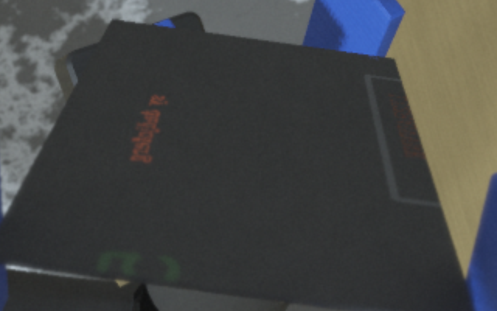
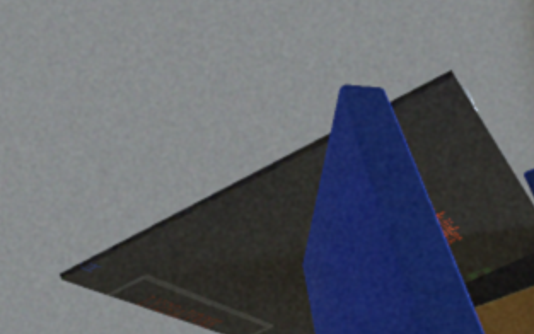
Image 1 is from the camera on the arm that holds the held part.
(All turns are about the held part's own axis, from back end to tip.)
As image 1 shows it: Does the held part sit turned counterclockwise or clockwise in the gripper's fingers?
clockwise
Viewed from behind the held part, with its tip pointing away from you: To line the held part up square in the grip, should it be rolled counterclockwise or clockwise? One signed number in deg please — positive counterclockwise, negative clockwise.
3
